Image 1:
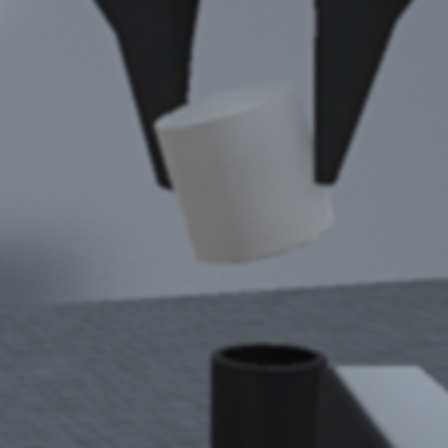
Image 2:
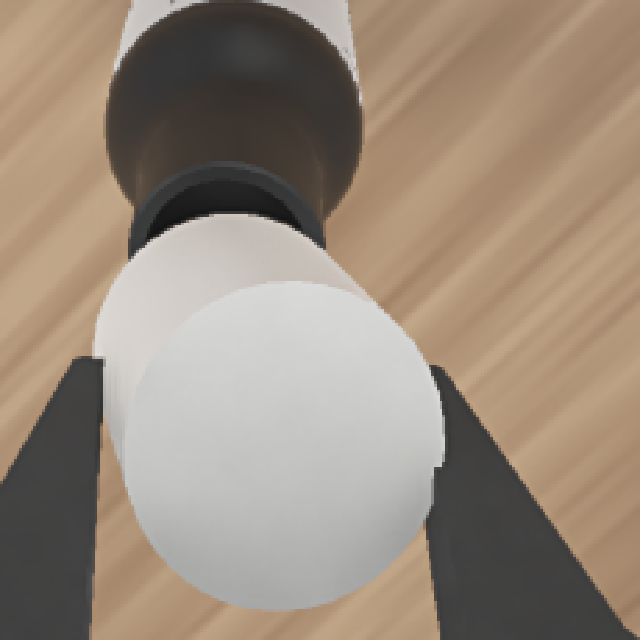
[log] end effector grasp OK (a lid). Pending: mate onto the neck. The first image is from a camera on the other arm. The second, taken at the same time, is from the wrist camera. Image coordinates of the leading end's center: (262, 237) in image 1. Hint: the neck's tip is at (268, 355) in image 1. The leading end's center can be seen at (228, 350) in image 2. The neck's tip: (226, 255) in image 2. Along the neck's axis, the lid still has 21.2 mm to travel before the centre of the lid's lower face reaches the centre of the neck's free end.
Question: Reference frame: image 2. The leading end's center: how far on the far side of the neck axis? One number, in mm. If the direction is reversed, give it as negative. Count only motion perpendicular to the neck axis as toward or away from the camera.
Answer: -1.7

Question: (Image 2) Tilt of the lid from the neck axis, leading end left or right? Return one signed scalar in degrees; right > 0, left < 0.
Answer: -11

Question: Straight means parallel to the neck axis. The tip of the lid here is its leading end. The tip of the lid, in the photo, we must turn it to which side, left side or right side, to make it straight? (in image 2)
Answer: right

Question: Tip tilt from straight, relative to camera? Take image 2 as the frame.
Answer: 15° away from the camera.

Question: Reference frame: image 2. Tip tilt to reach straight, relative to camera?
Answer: 15° toward the camera.
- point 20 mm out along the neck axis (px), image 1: (270, 243)
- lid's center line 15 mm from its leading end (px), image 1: (239, 155)
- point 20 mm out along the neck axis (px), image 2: (220, 359)
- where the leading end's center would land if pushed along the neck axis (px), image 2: (233, 240)
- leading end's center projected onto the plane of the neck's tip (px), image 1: (261, 356)

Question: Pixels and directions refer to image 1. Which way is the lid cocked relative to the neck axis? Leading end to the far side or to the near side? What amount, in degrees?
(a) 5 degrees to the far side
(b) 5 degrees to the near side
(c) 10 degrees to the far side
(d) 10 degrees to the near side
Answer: c

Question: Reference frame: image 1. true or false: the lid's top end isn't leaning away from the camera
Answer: true

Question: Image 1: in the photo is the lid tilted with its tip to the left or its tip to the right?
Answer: right
